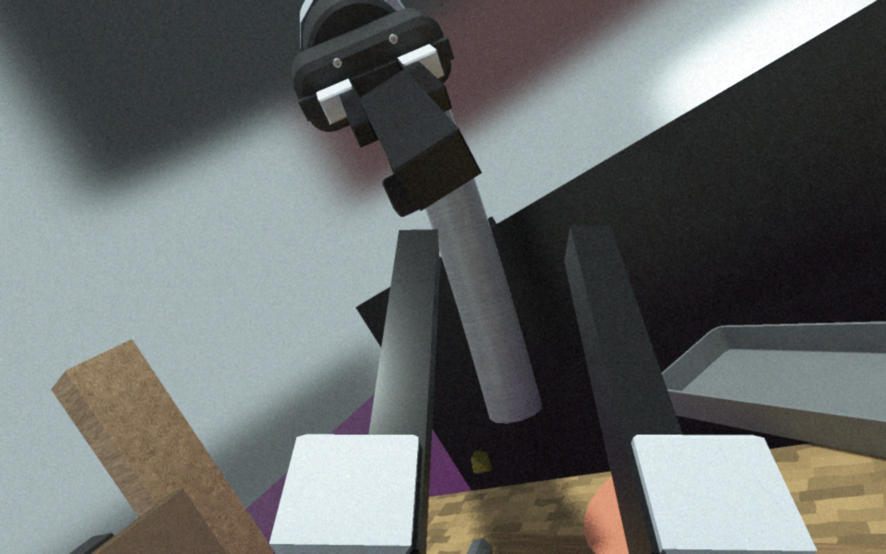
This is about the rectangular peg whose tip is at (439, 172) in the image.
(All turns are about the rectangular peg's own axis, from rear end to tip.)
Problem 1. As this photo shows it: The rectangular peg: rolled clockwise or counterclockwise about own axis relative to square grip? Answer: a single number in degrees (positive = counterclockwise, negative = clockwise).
10
